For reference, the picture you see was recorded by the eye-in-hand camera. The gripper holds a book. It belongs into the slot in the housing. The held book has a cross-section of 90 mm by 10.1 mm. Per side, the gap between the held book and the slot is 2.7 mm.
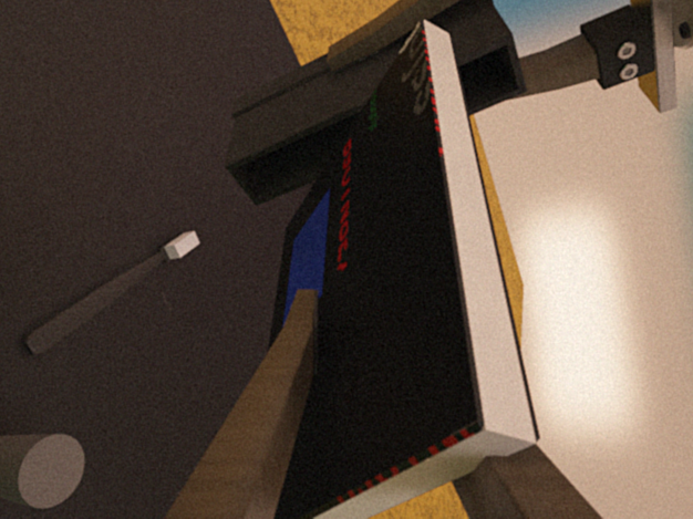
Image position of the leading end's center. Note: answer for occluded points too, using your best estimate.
[354, 147]

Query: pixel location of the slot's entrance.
[368, 131]

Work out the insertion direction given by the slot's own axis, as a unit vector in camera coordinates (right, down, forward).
[-0.02, -0.69, 0.72]

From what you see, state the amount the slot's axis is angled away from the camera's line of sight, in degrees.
31°

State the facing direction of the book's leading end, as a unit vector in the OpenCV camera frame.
[0.04, -0.75, 0.66]

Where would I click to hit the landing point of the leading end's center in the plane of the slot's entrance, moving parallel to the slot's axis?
[354, 138]

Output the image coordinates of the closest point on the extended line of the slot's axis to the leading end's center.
[369, 140]

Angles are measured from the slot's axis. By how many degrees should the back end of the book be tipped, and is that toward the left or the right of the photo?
4°, toward the right.

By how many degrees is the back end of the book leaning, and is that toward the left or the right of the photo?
4°, toward the left.

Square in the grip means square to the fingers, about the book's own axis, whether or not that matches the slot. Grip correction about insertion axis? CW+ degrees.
-26°

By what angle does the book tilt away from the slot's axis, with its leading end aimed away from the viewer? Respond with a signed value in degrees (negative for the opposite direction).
-5

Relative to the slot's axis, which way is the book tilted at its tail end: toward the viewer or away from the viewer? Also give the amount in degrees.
Away, 5°

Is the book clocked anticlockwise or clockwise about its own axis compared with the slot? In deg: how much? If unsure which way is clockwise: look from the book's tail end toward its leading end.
Anticlockwise, 36°

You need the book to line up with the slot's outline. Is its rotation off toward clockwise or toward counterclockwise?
It's off toward counterclockwise.

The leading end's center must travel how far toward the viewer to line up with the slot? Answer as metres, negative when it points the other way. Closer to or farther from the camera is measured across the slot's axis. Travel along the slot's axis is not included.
0.002

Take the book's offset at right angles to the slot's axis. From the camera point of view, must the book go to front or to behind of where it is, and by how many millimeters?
To front, 2 mm
